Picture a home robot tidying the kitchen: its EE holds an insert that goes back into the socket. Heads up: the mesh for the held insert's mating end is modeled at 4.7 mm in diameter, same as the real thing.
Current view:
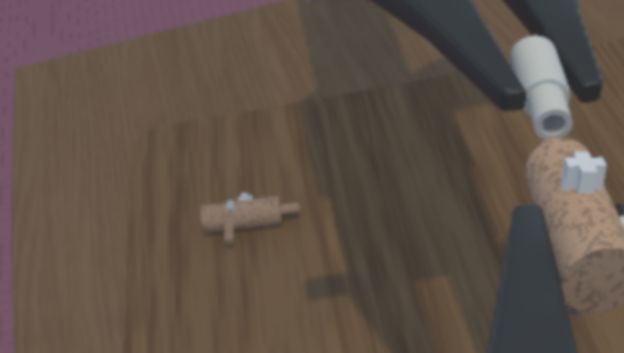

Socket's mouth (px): x=553, y=125
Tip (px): x=550, y=146
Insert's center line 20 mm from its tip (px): x=570, y=198

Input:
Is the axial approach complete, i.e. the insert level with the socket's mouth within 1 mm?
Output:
No
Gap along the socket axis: 6 mm
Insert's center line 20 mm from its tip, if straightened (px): x=567, y=211
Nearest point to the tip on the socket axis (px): x=558, y=141
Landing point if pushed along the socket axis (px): x=545, y=130

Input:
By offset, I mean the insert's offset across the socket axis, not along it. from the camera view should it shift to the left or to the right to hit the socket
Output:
to the right

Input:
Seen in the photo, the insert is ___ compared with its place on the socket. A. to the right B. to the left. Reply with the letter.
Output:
B

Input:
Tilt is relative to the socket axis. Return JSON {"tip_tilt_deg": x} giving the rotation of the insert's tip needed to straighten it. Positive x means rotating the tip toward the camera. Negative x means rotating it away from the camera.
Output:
{"tip_tilt_deg": 8}

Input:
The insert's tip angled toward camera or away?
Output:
away
